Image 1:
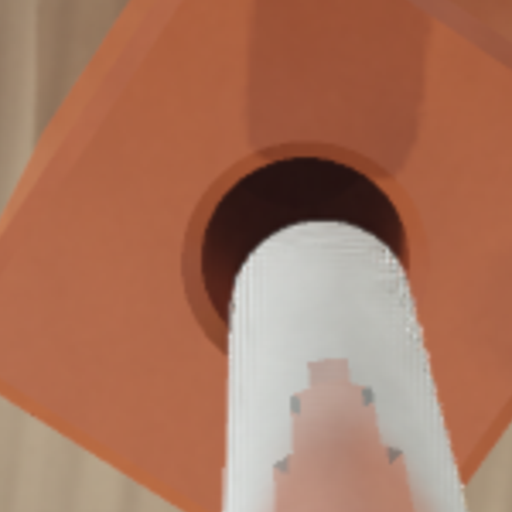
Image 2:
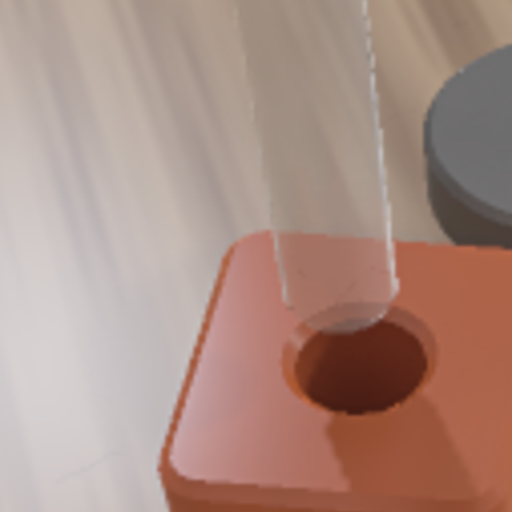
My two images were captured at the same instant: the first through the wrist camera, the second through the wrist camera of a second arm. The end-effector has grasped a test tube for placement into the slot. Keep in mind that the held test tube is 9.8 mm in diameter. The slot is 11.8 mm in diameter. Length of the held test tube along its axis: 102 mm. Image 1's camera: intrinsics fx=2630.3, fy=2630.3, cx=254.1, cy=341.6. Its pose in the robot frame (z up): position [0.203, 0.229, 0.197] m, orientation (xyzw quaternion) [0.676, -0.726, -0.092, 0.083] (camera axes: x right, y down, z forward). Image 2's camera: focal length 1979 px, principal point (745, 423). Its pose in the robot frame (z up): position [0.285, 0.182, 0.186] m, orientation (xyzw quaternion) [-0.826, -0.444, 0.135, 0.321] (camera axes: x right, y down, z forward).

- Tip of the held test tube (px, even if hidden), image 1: (321, 306)
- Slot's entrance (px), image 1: (305, 263)
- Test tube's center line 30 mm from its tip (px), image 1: (339, 469)
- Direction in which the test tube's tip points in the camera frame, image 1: [0.00, -0.24, 0.97]
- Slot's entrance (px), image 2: (359, 357)
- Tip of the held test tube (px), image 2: (341, 296)
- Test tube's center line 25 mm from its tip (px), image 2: (309, 72)
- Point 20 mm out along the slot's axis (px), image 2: (339, 193)
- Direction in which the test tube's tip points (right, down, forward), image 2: [-0.06, 0.65, 0.76]
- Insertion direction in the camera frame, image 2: [-0.06, 0.65, 0.76]
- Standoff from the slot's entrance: 7.6 mm
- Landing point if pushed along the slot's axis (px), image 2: (349, 355)
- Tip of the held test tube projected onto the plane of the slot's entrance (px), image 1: (319, 275)

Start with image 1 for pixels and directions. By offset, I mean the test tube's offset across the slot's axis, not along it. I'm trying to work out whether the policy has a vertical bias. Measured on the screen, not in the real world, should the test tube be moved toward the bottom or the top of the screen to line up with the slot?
Top

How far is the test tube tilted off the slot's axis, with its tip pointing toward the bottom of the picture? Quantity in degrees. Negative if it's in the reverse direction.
0
